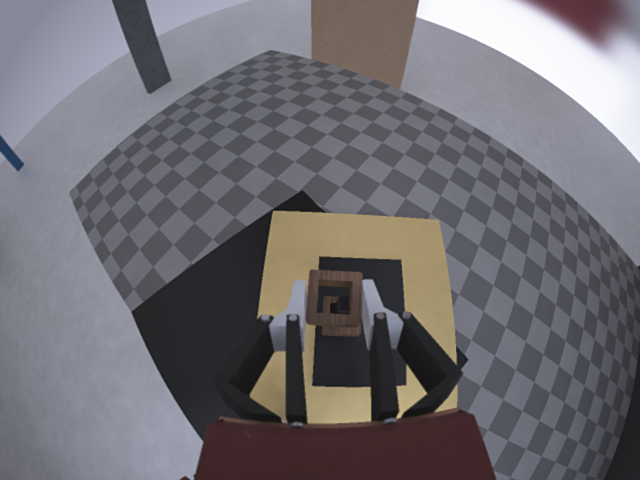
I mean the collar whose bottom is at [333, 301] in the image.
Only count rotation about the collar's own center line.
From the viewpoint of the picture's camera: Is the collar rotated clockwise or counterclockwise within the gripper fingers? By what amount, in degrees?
clockwise, 4°
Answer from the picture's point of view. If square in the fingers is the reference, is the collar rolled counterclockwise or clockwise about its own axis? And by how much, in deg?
clockwise, 4°
